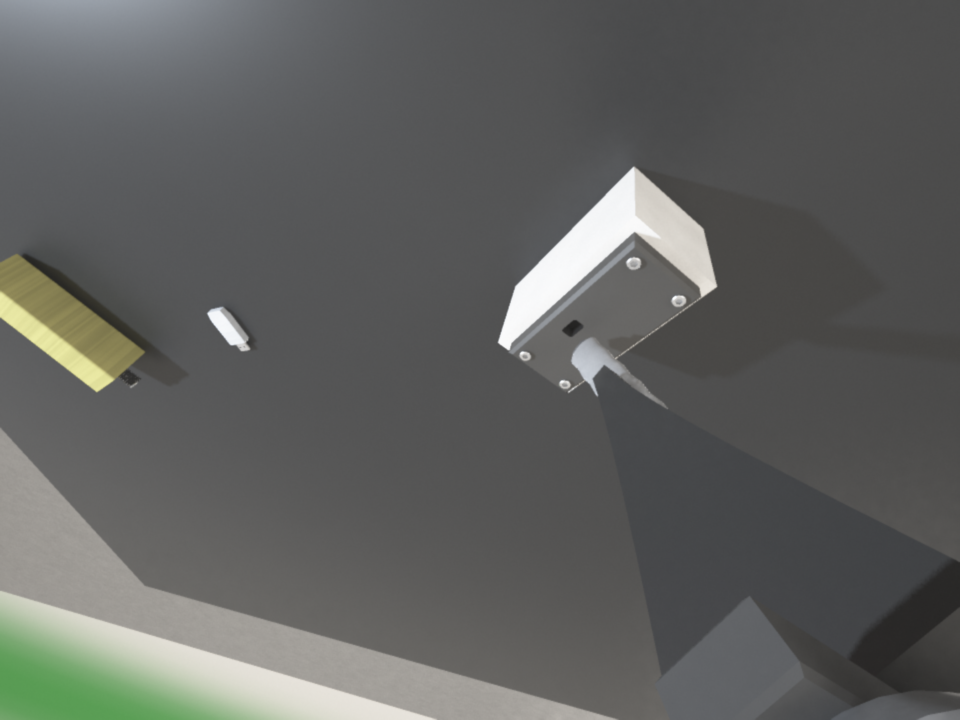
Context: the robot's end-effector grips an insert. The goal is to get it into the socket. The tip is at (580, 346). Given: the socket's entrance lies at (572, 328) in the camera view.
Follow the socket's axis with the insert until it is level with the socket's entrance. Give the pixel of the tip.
(581, 334)

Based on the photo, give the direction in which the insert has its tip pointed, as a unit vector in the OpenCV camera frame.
[-0.08, -0.33, 0.94]

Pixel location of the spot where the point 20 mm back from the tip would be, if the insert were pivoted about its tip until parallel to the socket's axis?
(575, 381)

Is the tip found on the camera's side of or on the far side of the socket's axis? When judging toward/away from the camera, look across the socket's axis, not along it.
far side

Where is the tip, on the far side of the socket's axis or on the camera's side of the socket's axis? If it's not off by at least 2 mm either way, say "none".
far side

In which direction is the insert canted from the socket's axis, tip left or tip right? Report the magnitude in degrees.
left, 16.9°

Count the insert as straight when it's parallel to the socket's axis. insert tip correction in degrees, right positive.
16.9

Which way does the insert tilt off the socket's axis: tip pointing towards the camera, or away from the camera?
away

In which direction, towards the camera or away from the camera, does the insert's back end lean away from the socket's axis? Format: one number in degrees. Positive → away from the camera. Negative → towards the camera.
-23.0
